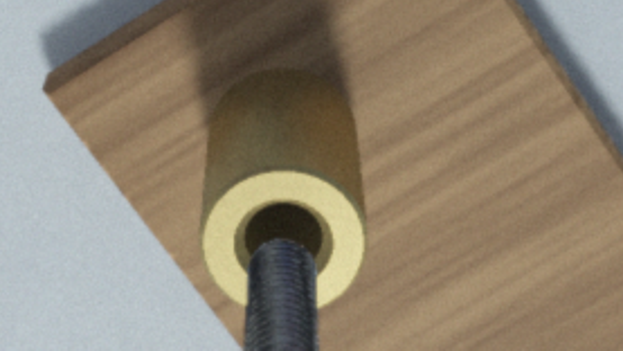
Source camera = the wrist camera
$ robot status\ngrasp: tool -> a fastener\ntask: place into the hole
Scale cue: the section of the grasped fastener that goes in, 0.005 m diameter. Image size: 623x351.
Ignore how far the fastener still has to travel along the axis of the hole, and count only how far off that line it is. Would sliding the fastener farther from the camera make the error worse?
No

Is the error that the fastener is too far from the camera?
No

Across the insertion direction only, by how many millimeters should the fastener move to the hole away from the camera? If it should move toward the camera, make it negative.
+4 mm

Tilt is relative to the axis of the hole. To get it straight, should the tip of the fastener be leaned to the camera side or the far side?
Lean it 4.4° to the camera side.

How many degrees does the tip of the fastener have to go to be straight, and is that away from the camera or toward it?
4.4°, toward the camera
